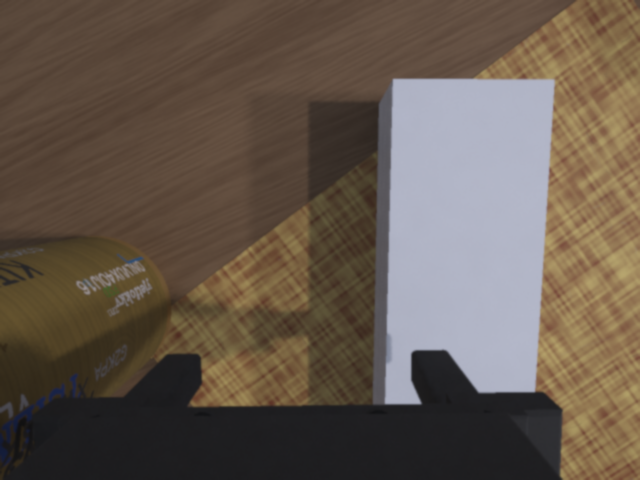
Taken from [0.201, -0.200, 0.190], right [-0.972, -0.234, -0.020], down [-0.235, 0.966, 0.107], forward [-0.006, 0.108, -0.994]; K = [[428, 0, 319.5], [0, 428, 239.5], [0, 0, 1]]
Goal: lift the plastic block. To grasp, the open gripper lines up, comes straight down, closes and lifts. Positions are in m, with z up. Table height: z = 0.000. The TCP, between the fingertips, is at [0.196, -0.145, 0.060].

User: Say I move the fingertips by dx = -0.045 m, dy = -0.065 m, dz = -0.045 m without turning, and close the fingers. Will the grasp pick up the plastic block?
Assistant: Yes.
